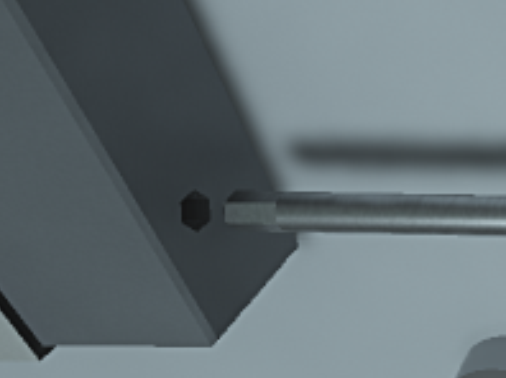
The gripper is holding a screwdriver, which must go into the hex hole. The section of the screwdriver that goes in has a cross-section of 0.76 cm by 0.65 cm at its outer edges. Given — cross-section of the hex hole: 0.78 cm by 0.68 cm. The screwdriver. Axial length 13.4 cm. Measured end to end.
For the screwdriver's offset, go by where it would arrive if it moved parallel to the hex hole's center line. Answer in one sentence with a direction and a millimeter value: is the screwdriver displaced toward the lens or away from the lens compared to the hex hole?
It is displaced 3.3 mm away from the lens.

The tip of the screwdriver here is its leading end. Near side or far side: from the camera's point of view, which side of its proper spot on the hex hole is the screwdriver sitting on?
Far side

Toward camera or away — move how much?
3.3 mm toward the camera.
